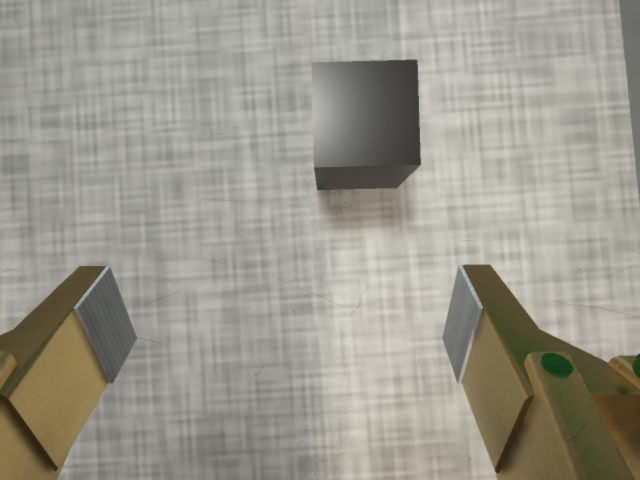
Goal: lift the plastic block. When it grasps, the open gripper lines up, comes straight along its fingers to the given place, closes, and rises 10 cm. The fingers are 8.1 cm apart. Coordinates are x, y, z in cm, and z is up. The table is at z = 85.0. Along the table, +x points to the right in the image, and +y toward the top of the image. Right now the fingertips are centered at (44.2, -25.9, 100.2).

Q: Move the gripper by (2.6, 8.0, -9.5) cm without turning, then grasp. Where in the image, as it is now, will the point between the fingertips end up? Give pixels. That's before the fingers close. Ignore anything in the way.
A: (357, 120)

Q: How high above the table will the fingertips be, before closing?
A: 5.7 cm

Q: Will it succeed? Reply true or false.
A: true

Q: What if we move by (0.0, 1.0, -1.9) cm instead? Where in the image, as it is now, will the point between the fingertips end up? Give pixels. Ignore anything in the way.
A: (292, 261)
